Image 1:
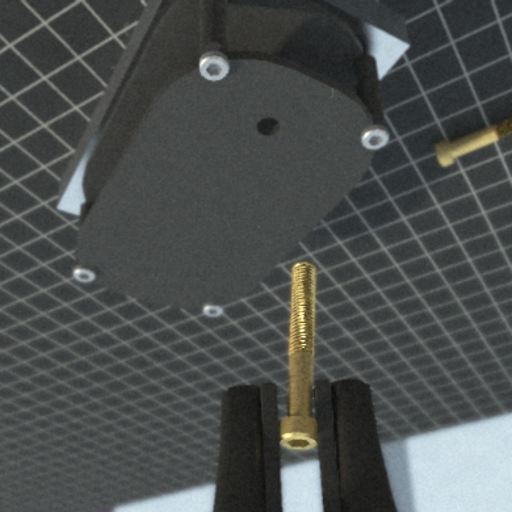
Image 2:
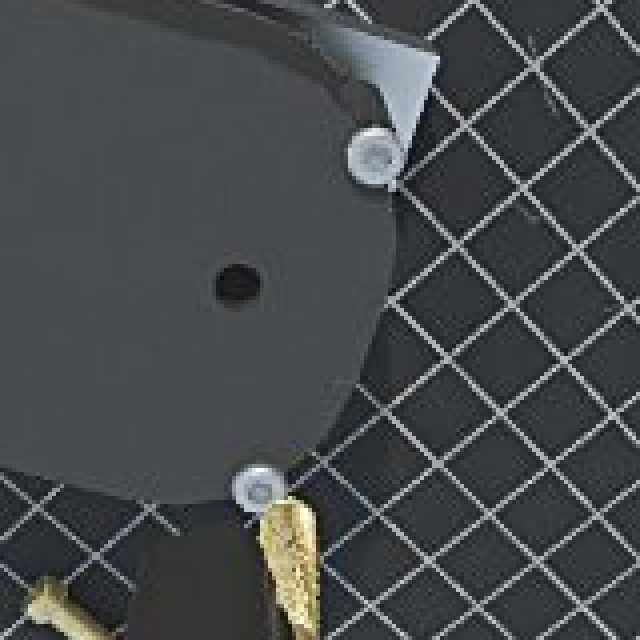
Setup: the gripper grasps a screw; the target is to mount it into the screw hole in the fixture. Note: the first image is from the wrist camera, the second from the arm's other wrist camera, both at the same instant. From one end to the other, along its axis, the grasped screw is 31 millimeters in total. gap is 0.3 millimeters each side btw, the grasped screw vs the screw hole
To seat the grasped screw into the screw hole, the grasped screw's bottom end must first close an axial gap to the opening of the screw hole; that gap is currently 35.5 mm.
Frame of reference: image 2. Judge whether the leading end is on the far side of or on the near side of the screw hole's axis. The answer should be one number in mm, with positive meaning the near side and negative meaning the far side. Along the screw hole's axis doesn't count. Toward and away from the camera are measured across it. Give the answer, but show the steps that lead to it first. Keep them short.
Image 2: leading end at (288, 522), screw hole at (237, 287)
Image 1: leading end at (304, 268), screw hole at (268, 126)
Let g be the gap along the axis, d the offset away from image 2's camera, and s the offset to the right in image 2
s ≈ 3.9 mm
In image 2 it looks 16.2 mm out along the axis: 0.36 g + 0.93 d - 0.04 s = 16.2
In image 1 it looks 22.8 mm out along the axis: 0.7 g + 0.2 d - 0.69 s = 22.8
Solving: g = 35.3 mm, d = 3.9 mm
Answer: -3.9

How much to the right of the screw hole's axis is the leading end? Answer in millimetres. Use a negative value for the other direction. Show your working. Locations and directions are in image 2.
Leading end at (288, 522), screw hole at (237, 287)
Gap along the axis ≈ 35.5 mm
Pushed straight in, it lands at (280, 324)
Its miss has a component of 42.2 px right
Scale that way ≈ 10.8 px/mm
Offset = 42.2 / 10.8 = 3.9 mm
Answer: +3.9

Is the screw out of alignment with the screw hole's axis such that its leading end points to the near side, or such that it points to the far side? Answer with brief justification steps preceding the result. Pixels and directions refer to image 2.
If it were straight, the screw would be seen about 31° from end-on
It's seen about 26° from end-on
Its tail end leans 31 - 26 = 5° to the near side, so its leading end points to the far side
Answer: far side

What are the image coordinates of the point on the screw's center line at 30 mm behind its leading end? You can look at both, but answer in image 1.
(298, 435)

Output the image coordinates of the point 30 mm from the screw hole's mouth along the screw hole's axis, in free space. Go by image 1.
(275, 253)

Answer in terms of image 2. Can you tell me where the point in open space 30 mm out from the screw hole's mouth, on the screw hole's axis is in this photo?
(232, 439)

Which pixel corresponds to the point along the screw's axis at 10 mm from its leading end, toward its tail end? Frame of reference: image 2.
(286, 592)

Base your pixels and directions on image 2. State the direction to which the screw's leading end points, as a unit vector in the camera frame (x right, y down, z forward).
[0.03, -0.39, 0.92]

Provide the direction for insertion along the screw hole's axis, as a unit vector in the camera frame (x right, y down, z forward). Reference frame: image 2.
[0.00, -0.47, 0.88]

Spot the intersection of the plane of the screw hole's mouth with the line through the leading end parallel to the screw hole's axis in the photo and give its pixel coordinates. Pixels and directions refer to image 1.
(292, 114)
